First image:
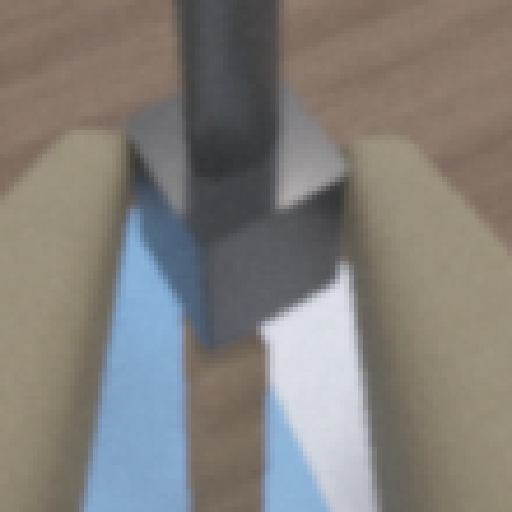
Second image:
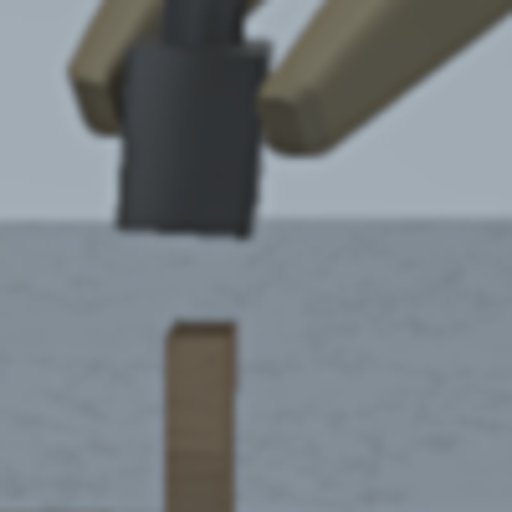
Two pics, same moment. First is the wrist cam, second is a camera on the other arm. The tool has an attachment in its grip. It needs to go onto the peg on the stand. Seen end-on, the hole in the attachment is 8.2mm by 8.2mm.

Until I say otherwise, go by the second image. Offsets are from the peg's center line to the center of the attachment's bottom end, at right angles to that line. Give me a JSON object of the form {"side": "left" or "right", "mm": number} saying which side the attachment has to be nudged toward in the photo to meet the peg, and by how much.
{"side": "right", "mm": 1.7}
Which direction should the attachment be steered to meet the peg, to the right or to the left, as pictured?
It should be steered to the right.
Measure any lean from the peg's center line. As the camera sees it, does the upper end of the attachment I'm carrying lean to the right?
Yes
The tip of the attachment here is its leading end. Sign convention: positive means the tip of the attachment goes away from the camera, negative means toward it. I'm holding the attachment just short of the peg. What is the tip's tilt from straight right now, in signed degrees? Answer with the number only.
-3.8
